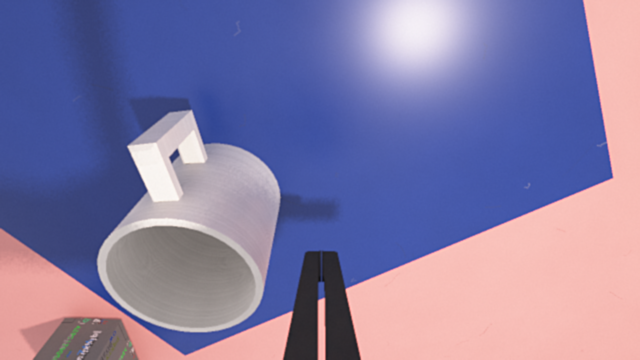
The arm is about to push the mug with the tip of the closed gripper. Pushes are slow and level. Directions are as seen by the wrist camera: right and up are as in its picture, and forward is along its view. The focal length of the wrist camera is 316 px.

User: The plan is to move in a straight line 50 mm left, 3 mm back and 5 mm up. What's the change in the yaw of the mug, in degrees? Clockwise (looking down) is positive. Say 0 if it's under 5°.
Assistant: 0
